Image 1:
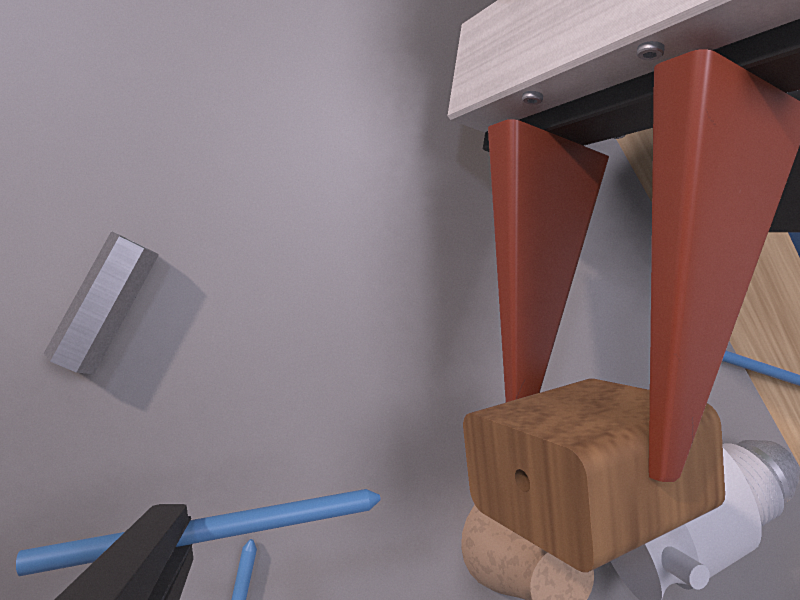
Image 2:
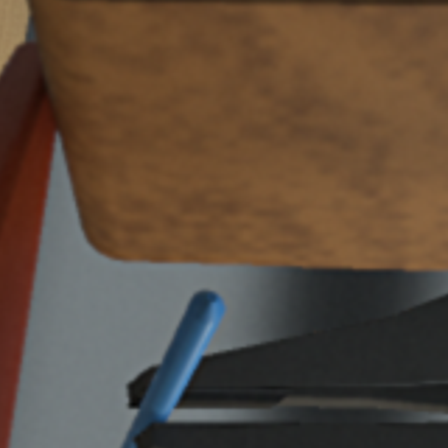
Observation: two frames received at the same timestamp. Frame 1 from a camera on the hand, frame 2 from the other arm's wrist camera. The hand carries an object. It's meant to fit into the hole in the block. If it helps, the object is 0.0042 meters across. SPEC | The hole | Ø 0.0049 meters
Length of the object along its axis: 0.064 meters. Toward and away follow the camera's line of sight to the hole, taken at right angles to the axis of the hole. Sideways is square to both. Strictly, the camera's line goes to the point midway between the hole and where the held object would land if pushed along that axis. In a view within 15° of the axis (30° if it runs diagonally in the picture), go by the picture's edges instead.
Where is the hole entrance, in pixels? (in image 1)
[522, 480]
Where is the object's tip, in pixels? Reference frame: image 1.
[379, 497]
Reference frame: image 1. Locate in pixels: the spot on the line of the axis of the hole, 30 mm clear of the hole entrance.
[397, 527]
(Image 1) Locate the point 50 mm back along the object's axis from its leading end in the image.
[108, 547]
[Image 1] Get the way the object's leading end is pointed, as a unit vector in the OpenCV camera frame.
[0.96, -0.09, 0.26]
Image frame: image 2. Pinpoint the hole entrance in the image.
[304, 158]
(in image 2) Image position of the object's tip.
[211, 297]
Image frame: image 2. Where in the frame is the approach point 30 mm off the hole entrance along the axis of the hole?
[291, 285]
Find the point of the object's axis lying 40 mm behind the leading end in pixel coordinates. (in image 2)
[151, 416]
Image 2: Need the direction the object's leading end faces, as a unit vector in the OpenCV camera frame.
[0.18, -0.60, -0.78]
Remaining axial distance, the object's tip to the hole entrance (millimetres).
28.8 mm
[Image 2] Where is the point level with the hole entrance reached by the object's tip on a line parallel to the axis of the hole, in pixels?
[207, 176]
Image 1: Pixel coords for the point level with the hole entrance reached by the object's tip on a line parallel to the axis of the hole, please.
[494, 458]
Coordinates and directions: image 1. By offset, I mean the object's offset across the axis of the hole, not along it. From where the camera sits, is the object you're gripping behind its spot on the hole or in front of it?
Behind
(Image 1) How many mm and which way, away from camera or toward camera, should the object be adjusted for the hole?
7.1 mm toward the camera.
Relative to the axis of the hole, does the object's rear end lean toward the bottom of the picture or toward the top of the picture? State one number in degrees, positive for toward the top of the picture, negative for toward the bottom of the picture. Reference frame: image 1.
8
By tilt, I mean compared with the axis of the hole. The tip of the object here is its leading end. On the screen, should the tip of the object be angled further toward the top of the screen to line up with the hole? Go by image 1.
Yes
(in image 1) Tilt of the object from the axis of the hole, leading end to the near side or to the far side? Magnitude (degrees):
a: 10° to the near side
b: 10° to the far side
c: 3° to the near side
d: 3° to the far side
a
